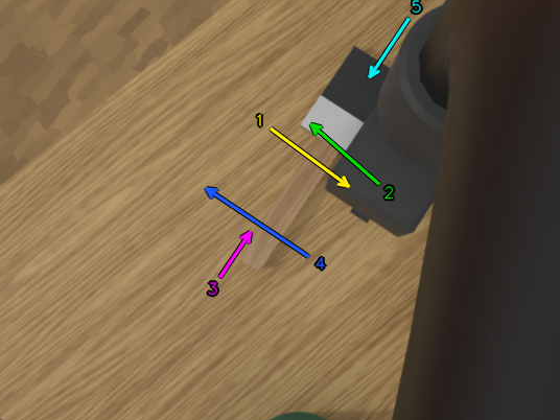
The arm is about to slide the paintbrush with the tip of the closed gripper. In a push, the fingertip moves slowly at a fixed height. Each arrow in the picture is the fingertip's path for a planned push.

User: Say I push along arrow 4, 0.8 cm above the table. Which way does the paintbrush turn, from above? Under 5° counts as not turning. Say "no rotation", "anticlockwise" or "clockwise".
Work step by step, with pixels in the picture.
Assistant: The push goes from [307, 256] to [207, 189].
In the picture, it goes mostly left.
The center of mass is at [330, 142].
The push's line passes below the center of mass.
Pushing left, below the center of mass, turns it clockwise.
Answer: clockwise
